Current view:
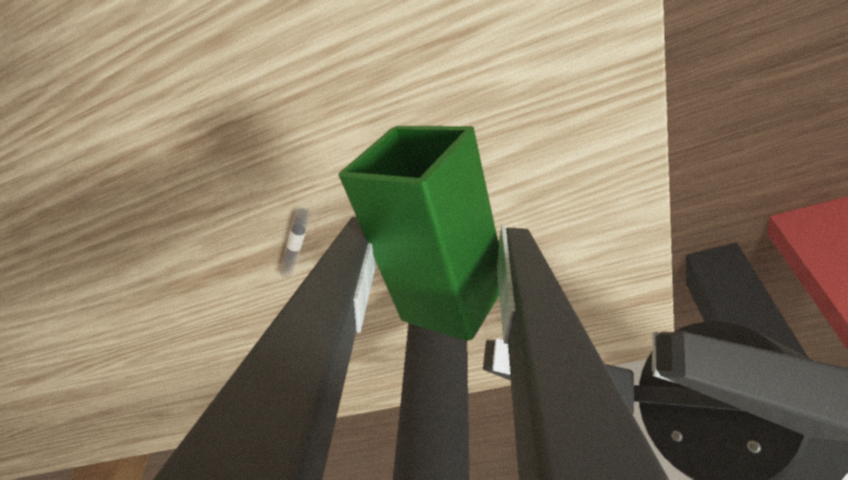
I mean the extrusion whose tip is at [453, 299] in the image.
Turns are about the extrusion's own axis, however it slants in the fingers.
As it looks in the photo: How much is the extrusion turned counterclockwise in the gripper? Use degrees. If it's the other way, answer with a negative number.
-28
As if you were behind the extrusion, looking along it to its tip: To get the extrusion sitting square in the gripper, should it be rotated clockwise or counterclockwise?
Counterclockwise
